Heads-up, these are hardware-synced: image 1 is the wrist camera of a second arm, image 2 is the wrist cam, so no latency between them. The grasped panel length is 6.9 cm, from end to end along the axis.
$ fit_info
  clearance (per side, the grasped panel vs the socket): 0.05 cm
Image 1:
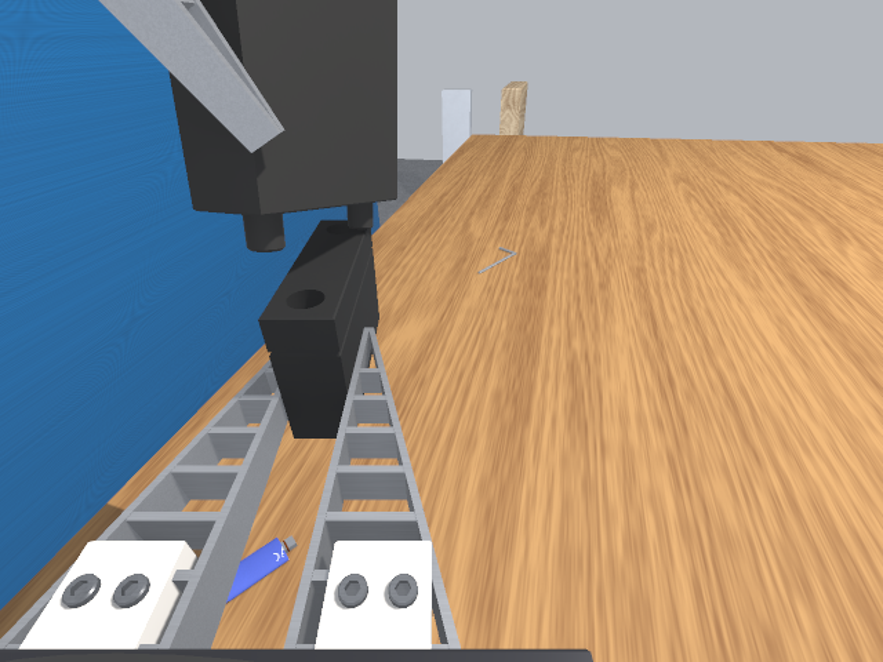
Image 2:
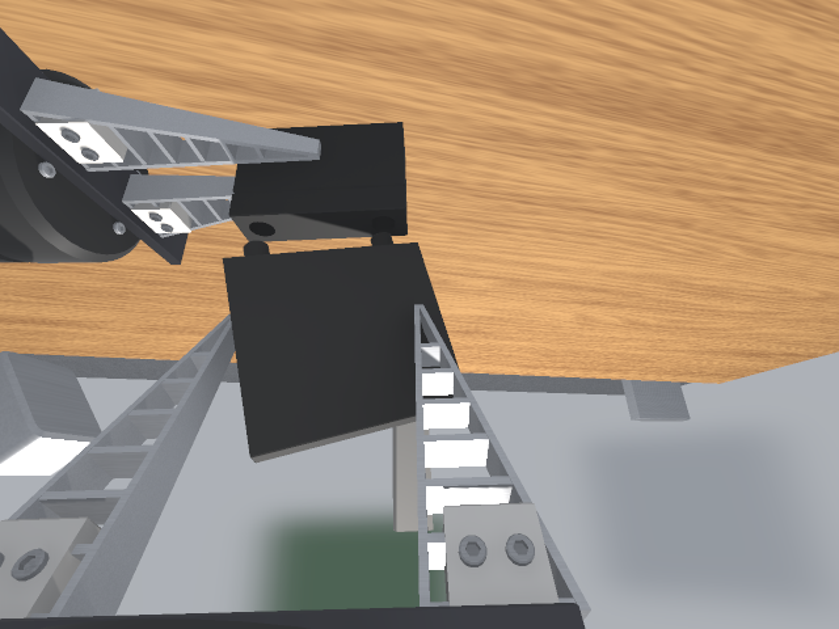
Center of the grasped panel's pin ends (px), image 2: [321, 241]
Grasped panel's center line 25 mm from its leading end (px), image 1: [315, 133]
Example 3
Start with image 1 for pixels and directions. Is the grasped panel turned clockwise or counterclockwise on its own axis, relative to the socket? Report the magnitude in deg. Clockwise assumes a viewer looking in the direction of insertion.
18 degrees clockwise
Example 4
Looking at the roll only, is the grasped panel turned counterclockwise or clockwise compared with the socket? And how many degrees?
18 degrees clockwise
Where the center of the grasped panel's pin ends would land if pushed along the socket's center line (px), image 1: [325, 258]
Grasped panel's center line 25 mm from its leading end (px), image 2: [336, 303]
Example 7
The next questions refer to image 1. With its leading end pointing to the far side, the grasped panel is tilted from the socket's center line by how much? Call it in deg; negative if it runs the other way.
-13
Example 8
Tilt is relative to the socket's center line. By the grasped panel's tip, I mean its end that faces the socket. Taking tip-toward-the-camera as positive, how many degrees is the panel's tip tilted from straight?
13 degrees
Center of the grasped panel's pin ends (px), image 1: [321, 236]
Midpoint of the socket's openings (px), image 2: [322, 226]
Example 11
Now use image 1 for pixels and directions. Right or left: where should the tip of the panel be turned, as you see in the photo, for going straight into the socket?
right
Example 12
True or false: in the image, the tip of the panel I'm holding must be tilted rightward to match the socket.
True
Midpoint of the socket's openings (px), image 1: [325, 258]
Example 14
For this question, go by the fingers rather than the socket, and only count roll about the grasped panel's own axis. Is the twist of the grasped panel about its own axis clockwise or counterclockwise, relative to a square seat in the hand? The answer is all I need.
Clockwise
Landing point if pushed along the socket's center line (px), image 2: [322, 226]
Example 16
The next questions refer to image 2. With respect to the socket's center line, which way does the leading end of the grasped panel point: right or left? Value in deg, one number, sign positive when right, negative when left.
-14
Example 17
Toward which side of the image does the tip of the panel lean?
Left
